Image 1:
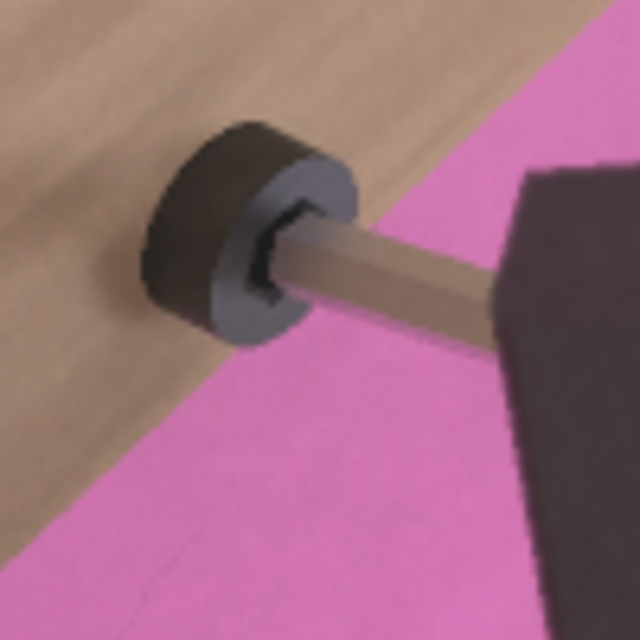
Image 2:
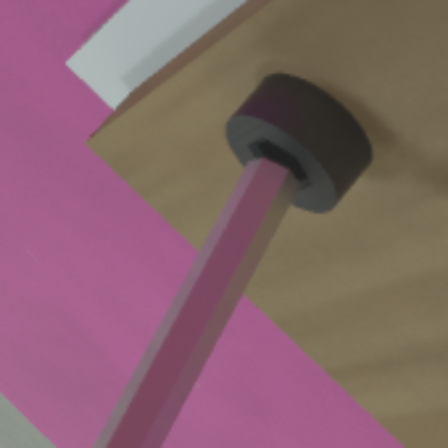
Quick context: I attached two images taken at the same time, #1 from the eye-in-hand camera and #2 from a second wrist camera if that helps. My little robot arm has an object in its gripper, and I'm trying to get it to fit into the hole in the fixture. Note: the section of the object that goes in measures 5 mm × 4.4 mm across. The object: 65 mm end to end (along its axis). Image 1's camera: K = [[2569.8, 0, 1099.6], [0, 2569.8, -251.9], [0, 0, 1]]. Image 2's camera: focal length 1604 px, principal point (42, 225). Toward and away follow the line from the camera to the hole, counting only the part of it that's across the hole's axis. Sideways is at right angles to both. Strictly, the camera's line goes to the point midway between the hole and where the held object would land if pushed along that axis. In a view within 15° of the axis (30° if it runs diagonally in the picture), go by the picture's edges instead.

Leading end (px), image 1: (295, 252)
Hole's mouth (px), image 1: (286, 251)
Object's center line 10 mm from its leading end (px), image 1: (422, 294)
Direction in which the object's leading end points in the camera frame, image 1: [-0.87, -0.15, 0.47]
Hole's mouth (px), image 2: (279, 165)
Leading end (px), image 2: (276, 170)
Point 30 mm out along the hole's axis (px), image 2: (63, 419)
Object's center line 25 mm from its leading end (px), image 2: (143, 416)
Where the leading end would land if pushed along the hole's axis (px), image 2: (279, 166)
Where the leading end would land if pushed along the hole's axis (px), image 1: (288, 248)
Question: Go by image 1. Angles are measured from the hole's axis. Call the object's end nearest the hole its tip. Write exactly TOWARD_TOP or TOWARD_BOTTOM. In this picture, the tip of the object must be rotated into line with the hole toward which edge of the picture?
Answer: TOWARD_TOP
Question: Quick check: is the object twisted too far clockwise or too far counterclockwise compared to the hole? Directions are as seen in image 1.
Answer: clockwise
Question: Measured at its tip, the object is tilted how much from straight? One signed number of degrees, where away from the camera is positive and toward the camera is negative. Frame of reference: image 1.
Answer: +10°
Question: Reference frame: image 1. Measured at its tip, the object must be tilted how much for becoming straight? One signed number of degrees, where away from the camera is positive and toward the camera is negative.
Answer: -10°
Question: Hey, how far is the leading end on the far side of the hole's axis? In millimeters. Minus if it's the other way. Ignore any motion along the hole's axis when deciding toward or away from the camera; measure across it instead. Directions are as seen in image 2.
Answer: +0.2
